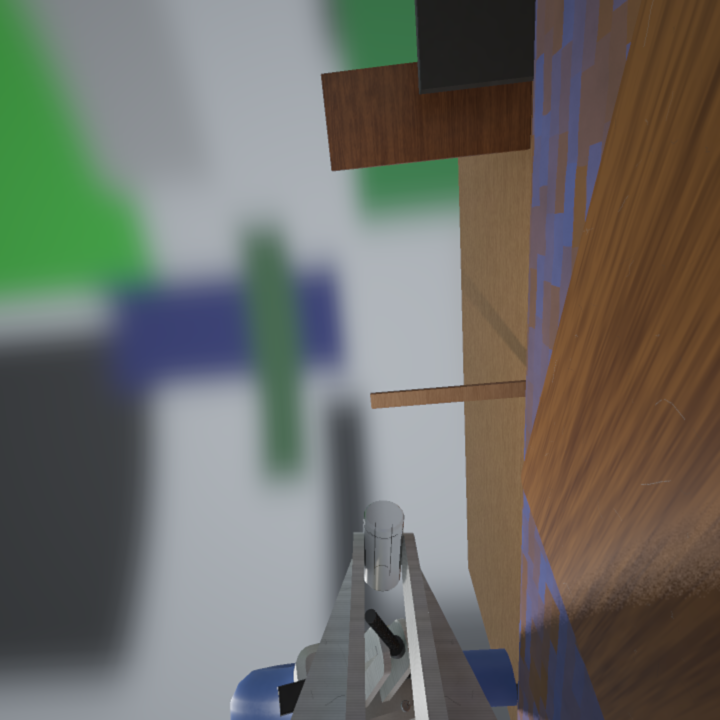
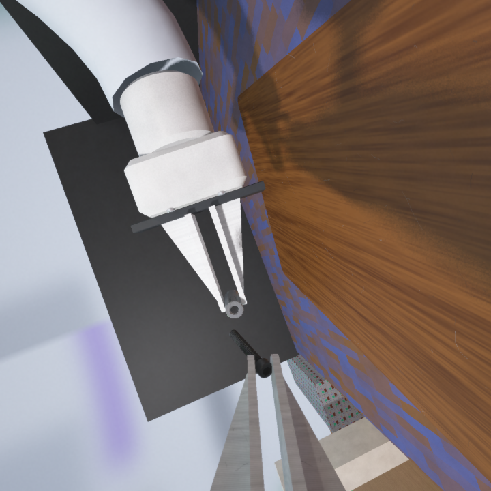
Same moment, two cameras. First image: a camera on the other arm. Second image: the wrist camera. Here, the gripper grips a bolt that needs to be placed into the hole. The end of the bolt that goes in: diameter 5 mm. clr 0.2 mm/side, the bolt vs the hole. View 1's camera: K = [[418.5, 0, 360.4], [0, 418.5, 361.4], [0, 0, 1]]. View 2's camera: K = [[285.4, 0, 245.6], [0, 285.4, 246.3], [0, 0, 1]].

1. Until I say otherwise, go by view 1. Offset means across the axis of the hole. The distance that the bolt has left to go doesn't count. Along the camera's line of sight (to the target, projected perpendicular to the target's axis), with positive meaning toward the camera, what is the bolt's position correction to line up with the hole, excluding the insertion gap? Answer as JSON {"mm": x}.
{"mm": 2.7}
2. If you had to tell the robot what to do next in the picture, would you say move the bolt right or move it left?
I'd say move it right.
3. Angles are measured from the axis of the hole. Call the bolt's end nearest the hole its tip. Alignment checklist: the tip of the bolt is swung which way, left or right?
left
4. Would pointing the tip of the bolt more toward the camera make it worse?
Yes
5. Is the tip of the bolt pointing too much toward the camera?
Yes
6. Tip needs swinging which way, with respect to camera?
Away from the camera.
